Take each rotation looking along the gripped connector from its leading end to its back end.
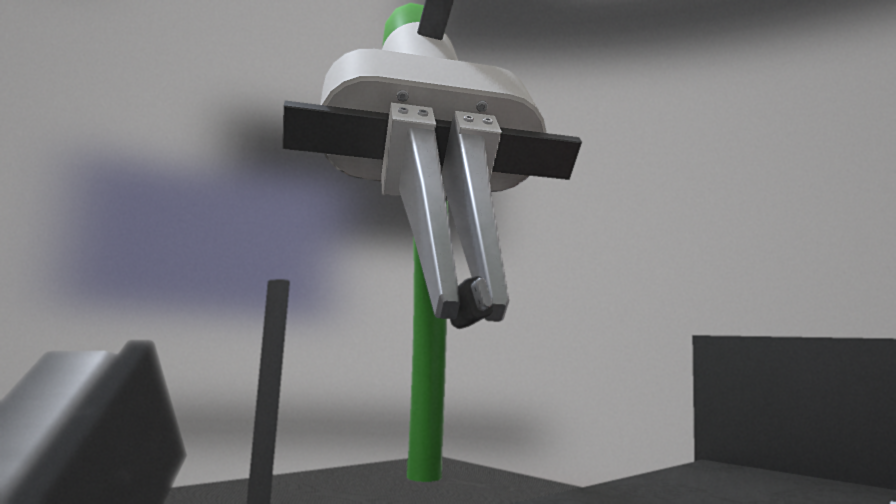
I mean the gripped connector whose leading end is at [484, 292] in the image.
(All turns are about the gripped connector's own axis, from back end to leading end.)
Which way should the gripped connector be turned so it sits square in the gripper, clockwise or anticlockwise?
clockwise
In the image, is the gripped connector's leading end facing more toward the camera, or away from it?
toward
